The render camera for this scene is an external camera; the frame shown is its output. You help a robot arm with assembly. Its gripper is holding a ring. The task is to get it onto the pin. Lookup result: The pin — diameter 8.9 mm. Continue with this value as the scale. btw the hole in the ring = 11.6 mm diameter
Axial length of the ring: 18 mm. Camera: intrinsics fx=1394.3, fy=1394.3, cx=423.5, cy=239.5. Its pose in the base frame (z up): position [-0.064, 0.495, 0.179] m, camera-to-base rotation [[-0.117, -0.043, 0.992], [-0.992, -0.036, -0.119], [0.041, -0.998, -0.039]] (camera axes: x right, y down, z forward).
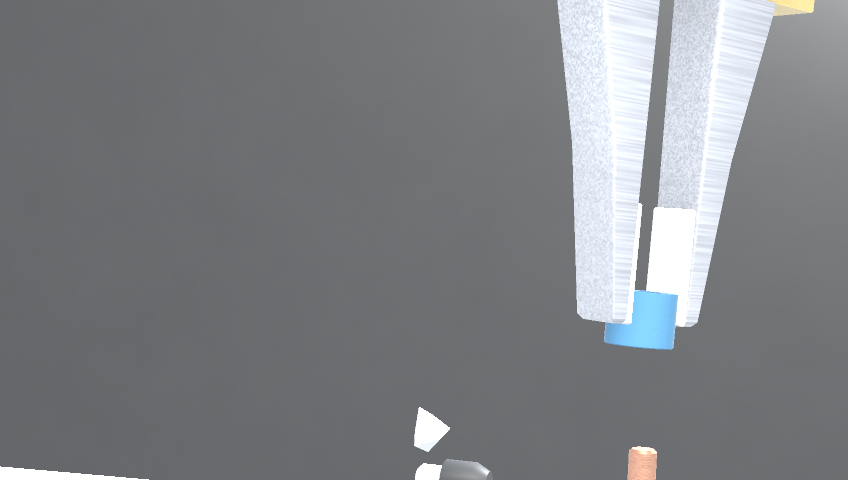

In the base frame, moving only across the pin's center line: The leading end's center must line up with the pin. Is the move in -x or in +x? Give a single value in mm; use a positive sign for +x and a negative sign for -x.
-7.4

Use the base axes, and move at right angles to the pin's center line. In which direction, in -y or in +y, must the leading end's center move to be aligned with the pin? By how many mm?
-y, 1.0 mm

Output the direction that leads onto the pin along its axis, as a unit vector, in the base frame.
[0.00, 0.00, -1.00]

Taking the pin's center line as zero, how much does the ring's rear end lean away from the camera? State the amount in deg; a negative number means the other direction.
2.2

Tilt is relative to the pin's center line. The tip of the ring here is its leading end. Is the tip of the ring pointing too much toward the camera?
Yes

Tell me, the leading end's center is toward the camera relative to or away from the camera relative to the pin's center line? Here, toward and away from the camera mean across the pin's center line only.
away

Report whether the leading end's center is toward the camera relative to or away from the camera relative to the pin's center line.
away

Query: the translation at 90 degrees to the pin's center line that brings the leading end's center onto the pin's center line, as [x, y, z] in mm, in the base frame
[-7.4, -1.0, 0.0]

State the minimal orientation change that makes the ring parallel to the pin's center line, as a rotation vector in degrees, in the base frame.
[-3, -1, 0]
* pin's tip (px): (643, 448)
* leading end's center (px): (638, 345)
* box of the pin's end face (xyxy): [631, 446, 654, 450]
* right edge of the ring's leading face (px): (673, 348)
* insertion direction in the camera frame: [-0.04, 1.00, 0.04]
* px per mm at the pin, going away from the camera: 0.6
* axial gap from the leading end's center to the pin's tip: 32.3 mm
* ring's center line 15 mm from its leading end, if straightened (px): (640, 299)
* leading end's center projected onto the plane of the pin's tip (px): (633, 444)
